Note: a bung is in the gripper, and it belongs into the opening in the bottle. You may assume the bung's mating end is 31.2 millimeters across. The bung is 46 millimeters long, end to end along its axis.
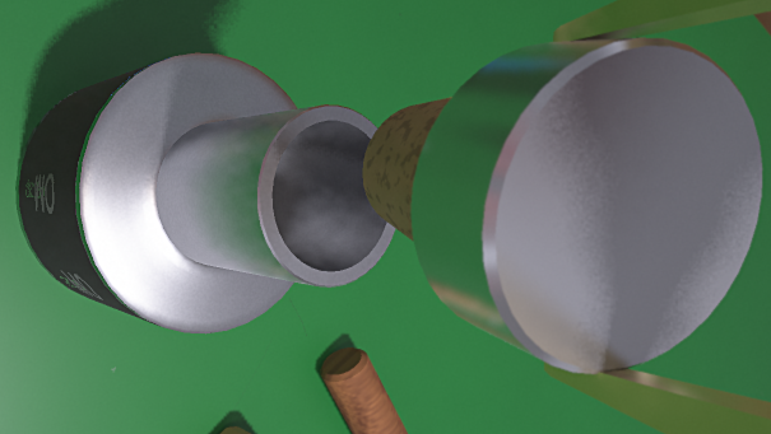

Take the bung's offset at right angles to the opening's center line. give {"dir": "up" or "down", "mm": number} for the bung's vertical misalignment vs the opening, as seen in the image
{"dir": "up", "mm": 5.6}
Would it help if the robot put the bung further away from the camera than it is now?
No
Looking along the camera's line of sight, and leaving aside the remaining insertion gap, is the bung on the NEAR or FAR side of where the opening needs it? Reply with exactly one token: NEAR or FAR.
FAR
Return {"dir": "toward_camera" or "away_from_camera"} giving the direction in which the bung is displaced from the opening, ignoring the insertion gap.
{"dir": "away_from_camera"}
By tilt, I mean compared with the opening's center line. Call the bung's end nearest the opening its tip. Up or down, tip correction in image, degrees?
Down 9°
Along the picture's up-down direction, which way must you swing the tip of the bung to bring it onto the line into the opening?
Downward
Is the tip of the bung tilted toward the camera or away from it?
away
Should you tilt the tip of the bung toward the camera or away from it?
toward
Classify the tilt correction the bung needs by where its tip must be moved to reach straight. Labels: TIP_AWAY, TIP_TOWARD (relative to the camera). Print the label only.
TIP_TOWARD
